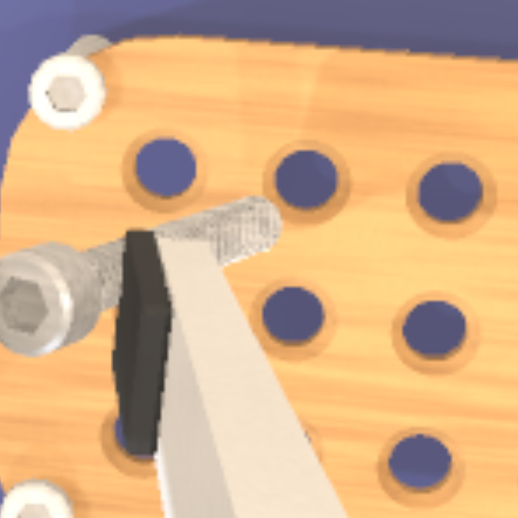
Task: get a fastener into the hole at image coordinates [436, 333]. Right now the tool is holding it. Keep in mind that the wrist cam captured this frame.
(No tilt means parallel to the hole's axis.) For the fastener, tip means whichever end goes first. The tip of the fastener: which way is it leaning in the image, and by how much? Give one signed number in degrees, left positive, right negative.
-25.1°

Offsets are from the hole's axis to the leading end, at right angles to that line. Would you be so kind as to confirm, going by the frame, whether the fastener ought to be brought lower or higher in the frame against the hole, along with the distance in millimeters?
Lower, 10 mm

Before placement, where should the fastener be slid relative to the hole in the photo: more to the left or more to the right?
It should be slid more to the right.
